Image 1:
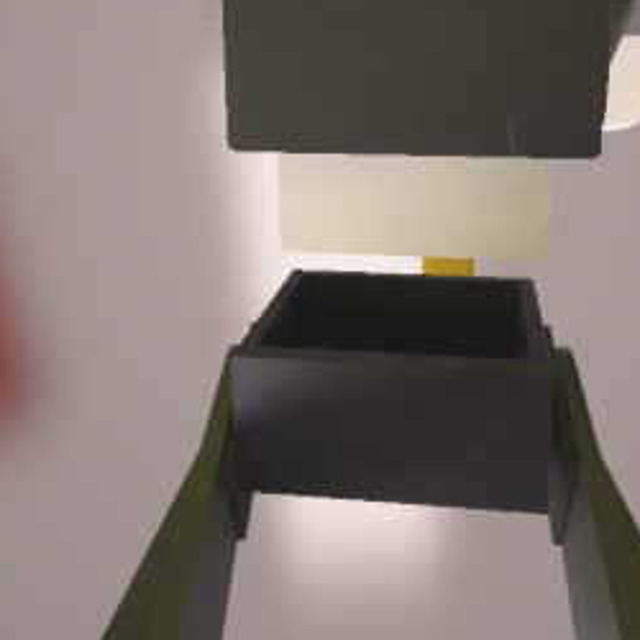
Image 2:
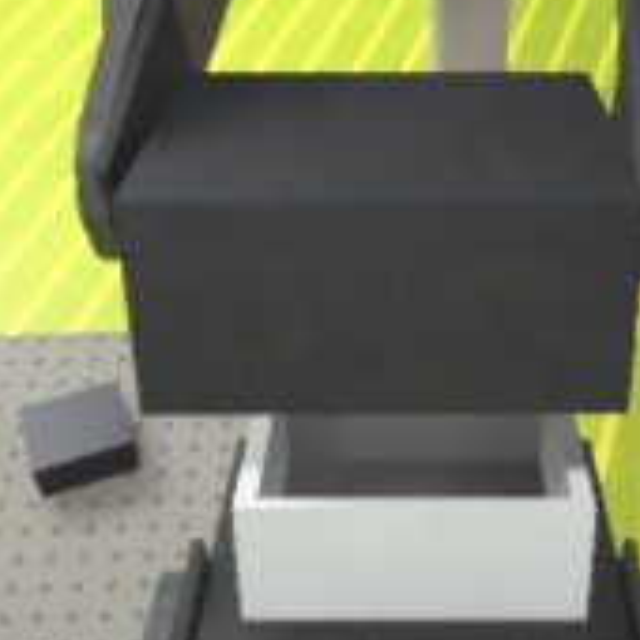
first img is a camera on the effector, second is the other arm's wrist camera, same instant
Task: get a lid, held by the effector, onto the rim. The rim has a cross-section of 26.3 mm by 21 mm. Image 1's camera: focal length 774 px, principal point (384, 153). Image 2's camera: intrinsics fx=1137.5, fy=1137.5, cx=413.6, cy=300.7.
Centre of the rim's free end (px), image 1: (418, 227)
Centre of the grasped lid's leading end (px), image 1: (401, 311)
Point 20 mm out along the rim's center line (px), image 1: (417, 394)
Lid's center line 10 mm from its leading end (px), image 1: (400, 392)
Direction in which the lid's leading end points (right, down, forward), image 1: [0.00, -0.98, -0.18]
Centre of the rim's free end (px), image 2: (414, 426)
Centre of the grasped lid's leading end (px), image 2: (387, 319)
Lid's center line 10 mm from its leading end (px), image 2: (386, 197)
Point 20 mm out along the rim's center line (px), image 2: (414, 195)
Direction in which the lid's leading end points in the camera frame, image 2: [0.00, 0.88, 0.47]
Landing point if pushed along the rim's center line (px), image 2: (389, 431)
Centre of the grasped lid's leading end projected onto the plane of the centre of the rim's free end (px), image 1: (401, 224)
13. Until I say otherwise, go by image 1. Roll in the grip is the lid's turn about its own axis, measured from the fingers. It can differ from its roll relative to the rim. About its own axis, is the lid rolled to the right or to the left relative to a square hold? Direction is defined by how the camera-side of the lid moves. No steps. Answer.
Left
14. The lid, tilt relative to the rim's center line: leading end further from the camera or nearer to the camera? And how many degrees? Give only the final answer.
0°
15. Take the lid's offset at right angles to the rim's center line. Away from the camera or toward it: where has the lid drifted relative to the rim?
Away from it
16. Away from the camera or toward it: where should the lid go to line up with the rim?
Toward it
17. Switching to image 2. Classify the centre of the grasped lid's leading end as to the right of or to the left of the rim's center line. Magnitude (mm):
2 mm left
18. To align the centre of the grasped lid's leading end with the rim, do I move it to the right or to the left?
Right
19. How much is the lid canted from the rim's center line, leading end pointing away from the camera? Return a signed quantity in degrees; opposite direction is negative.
0
